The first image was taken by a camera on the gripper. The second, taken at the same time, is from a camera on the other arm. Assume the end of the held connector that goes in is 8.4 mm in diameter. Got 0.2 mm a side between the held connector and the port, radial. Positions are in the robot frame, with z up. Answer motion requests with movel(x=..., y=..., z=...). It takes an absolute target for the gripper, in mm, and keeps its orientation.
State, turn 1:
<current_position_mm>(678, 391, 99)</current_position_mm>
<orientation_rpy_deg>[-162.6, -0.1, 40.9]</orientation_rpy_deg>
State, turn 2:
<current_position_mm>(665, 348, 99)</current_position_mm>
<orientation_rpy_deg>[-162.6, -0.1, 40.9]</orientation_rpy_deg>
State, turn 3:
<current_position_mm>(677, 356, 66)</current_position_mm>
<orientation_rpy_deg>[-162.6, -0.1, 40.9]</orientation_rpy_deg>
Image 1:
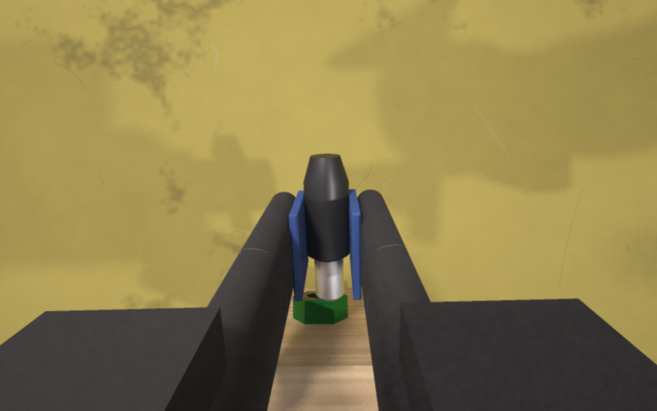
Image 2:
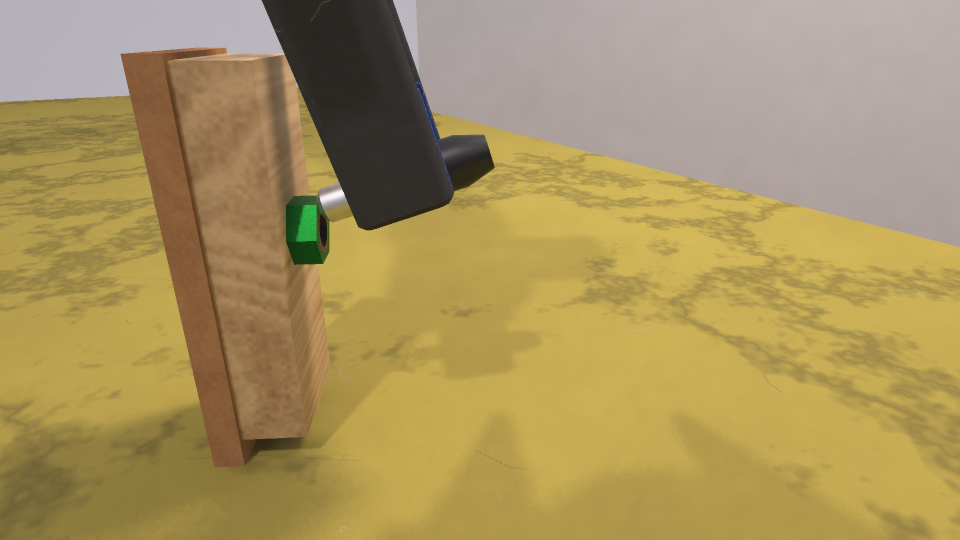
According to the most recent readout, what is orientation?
[-162.6, -0.1, 40.9]
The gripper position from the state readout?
(677, 356, 66)
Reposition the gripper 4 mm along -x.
movel(x=673, y=356, z=66)
